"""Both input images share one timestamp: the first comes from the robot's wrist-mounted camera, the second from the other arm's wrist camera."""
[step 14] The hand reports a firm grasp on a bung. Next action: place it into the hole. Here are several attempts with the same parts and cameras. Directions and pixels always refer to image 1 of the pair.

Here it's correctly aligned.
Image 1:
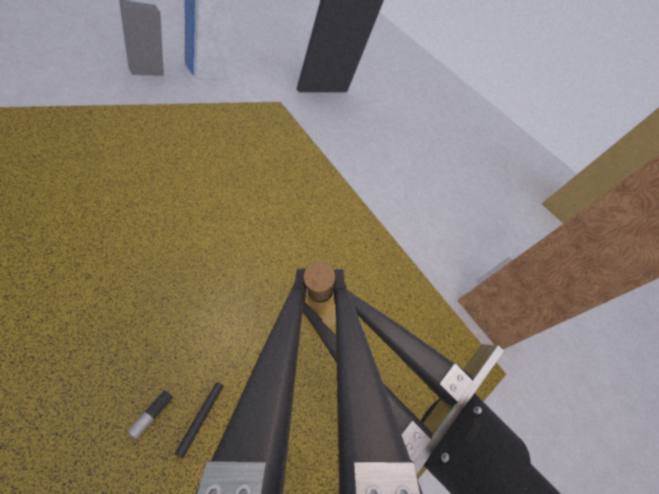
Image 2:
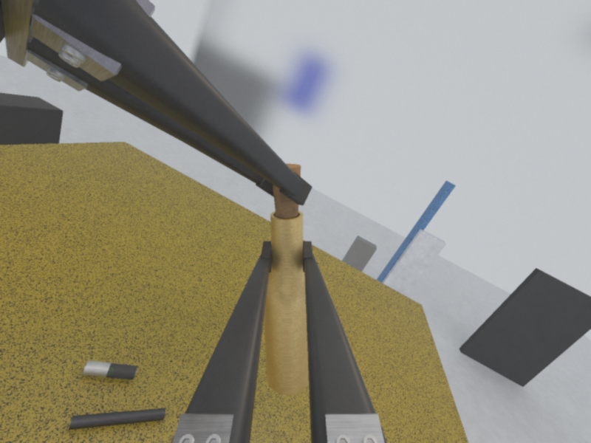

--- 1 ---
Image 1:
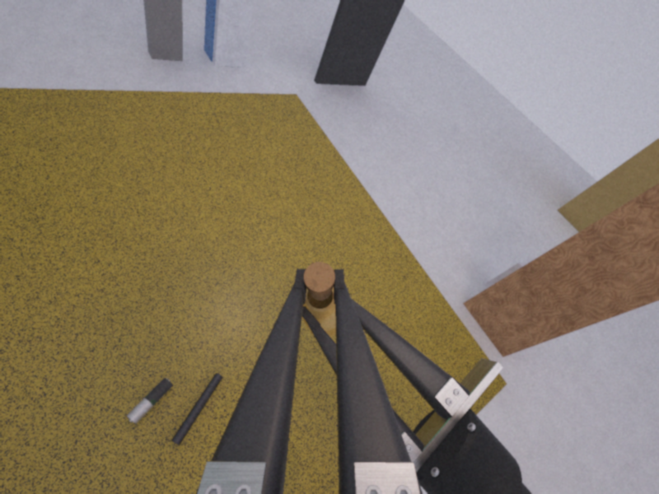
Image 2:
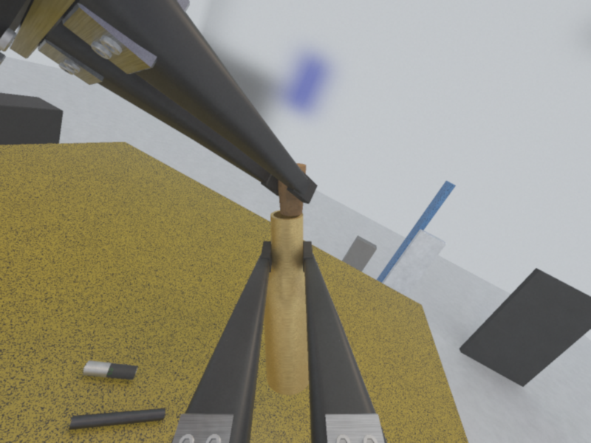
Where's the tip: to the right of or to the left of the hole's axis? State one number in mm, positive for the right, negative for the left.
0.2

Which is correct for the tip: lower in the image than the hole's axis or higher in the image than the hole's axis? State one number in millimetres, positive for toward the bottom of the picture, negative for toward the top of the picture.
-3.6
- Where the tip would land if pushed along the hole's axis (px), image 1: (320, 289)

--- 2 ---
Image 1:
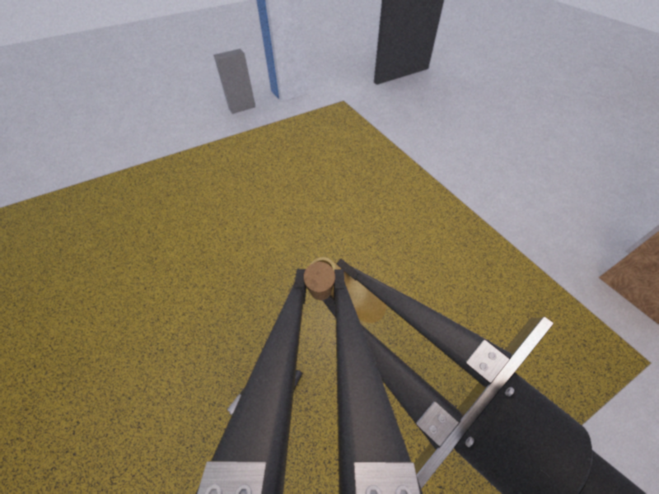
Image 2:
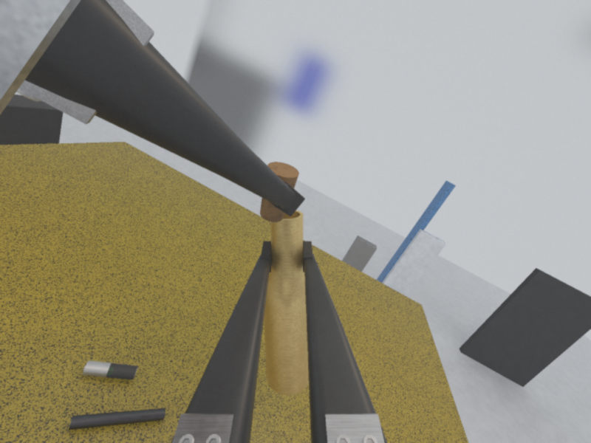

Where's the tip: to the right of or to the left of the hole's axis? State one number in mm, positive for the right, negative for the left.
0.9

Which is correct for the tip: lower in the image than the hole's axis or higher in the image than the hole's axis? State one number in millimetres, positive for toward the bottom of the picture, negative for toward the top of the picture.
12.3
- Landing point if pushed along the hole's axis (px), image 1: (322, 290)

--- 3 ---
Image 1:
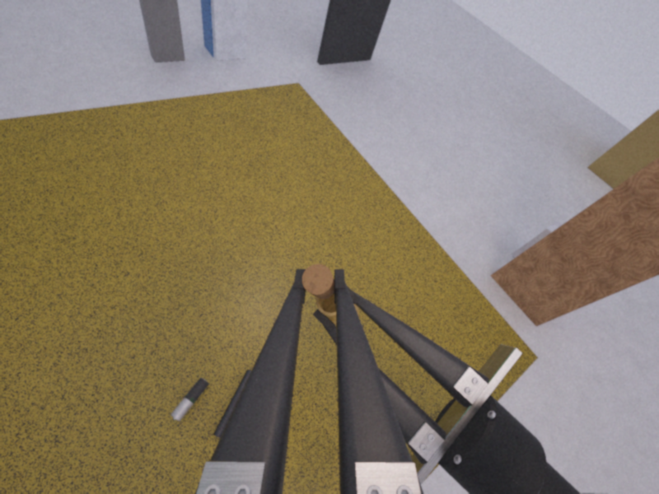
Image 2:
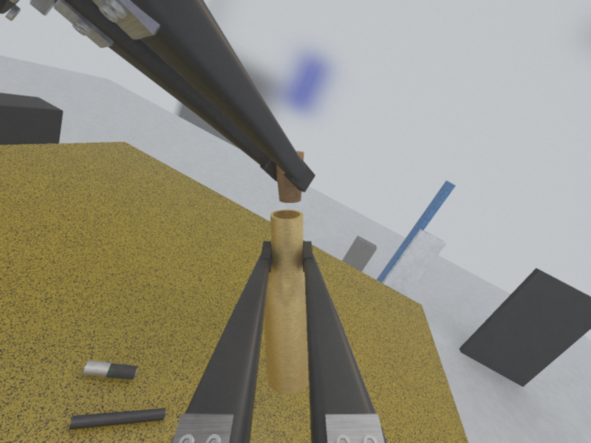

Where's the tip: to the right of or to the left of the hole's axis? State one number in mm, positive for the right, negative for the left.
-3.9

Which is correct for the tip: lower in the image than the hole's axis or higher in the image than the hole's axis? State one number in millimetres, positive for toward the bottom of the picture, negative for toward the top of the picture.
-6.2
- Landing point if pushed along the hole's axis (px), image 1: (324, 290)

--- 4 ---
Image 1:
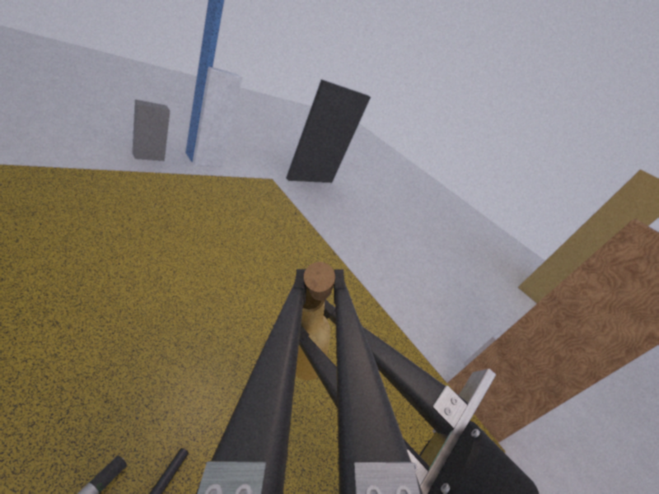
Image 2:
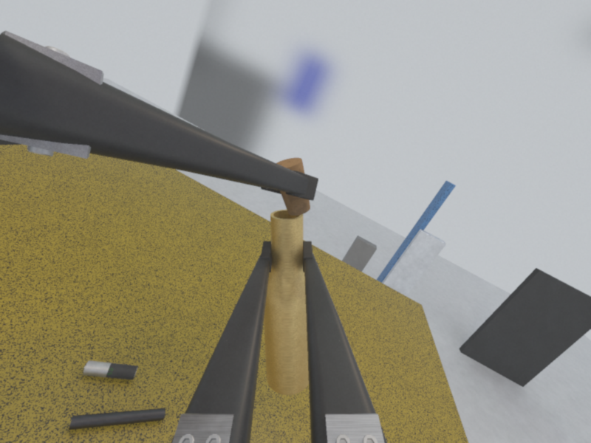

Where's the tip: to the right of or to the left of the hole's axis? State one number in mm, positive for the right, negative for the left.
6.8

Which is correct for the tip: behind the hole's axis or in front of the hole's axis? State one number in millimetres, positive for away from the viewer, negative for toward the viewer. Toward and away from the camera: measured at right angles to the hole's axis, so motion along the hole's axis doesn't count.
3.6
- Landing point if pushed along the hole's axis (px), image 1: (320, 292)

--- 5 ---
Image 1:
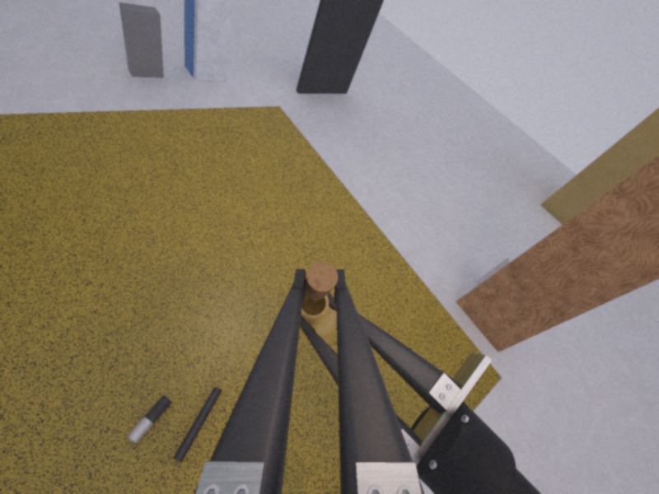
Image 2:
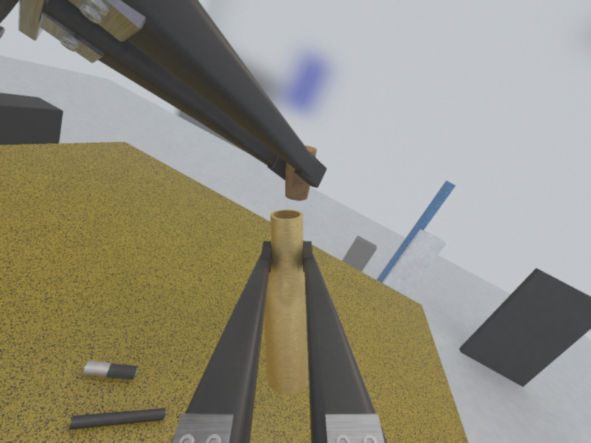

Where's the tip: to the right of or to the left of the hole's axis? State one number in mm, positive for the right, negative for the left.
2.1

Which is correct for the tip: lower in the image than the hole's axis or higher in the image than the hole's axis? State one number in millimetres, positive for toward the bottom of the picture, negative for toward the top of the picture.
-5.8
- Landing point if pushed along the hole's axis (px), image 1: (316, 293)
